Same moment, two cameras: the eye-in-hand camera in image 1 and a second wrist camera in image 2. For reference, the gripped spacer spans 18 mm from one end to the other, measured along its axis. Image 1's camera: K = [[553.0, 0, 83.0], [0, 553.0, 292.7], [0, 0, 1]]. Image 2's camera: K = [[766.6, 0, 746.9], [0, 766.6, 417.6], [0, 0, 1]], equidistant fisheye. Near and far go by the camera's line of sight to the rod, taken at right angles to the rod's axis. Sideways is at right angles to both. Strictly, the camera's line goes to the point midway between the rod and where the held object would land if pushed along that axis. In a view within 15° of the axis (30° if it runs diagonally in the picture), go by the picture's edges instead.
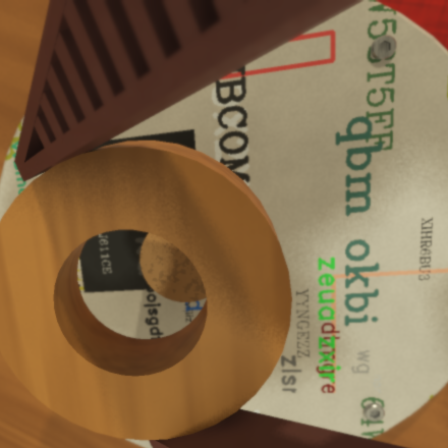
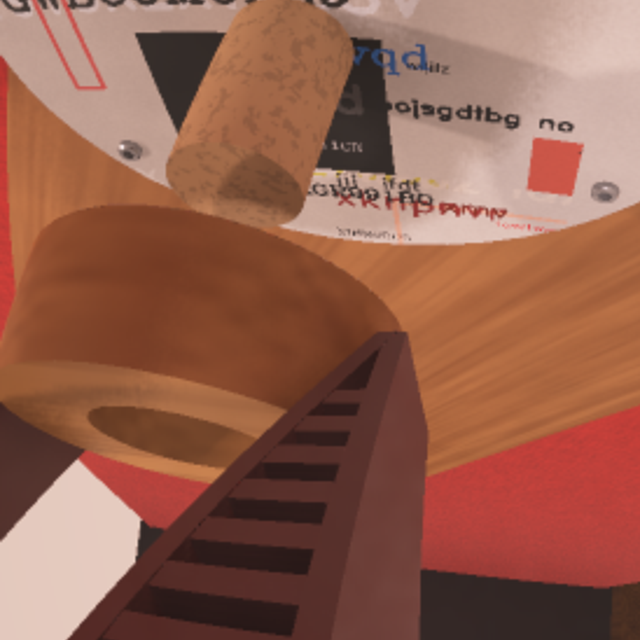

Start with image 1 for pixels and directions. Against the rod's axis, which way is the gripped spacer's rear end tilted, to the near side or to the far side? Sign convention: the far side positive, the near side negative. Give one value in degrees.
0

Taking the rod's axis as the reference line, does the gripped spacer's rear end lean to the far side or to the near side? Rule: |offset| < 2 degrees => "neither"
neither

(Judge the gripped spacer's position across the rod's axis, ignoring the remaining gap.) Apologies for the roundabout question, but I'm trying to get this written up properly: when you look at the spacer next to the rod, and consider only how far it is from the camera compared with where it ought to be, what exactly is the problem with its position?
It's too far from the camera

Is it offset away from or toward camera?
Away
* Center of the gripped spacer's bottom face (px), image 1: [142, 277]
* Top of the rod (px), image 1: [184, 260]
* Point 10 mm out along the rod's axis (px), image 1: [181, 271]
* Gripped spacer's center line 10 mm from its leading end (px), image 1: [134, 292]
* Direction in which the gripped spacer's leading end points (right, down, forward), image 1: [0.24, -0.31, 0.92]
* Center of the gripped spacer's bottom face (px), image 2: [214, 314]
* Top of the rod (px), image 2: [233, 188]
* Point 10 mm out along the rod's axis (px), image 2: [212, 252]
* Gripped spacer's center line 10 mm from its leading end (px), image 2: [197, 383]
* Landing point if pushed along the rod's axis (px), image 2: [242, 217]
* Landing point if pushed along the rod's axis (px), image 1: [151, 258]

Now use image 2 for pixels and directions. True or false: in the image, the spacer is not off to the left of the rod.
True

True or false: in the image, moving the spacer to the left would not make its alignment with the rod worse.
True
